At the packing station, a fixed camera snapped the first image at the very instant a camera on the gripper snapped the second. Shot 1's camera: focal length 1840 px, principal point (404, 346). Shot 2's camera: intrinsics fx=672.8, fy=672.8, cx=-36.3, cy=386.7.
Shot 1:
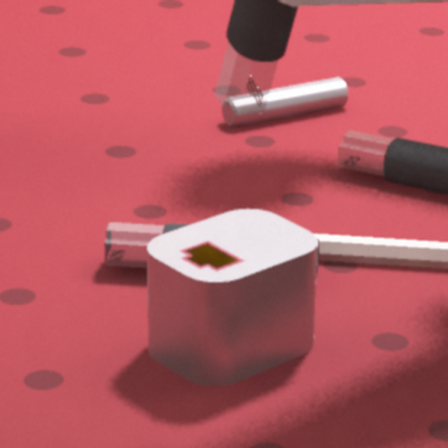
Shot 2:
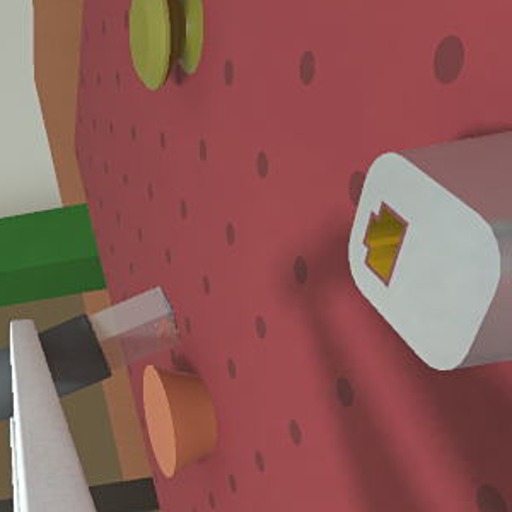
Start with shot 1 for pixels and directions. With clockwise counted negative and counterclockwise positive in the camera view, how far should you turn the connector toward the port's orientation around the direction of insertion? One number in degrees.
+14.4°
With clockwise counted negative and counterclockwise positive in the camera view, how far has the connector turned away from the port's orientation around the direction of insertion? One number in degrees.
-14.4°
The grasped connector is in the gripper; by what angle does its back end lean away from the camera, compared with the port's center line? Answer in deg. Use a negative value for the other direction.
-11.0
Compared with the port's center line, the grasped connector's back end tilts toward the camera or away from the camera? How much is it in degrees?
Toward, 11.0 degrees
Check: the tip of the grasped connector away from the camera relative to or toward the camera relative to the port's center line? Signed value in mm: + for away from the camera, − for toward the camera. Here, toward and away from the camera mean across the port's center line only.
-3
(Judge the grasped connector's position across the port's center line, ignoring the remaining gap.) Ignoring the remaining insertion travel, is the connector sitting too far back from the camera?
No.
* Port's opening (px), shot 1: (212, 255)
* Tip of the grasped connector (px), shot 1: (240, 100)
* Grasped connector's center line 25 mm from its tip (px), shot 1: (265, 6)
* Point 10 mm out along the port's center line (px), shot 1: (212, 218)
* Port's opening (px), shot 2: (385, 244)
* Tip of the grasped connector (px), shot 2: (171, 314)
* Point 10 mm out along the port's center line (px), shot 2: (332, 253)
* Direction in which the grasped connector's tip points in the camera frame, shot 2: [0.90, -0.38, -0.21]
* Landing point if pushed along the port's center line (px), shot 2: (384, 279)
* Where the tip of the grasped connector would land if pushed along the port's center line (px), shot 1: (237, 261)
